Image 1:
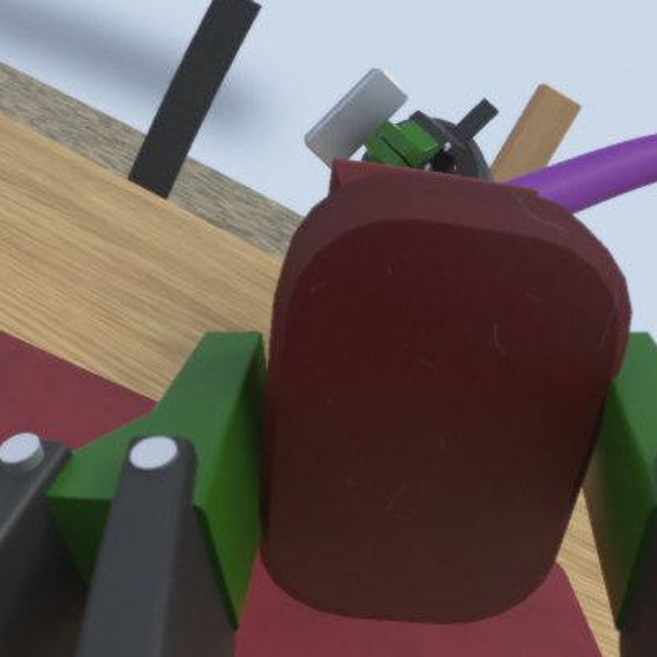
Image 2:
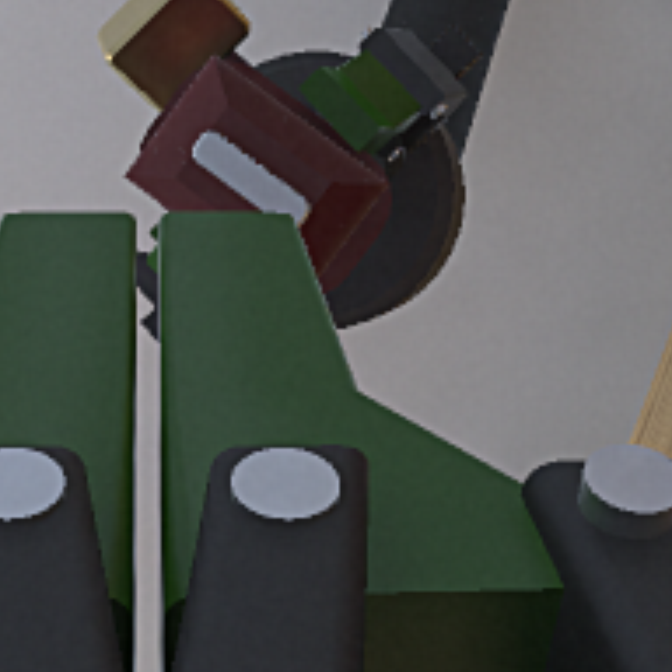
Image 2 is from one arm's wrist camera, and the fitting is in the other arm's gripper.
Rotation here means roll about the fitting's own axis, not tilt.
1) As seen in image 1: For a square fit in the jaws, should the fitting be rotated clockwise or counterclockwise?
Counterclockwise

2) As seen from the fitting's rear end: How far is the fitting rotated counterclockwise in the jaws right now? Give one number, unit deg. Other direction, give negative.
-9.8

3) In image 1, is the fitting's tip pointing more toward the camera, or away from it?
Away

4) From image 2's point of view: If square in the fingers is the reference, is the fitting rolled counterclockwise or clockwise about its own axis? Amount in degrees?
Counterclockwise, 9.8°
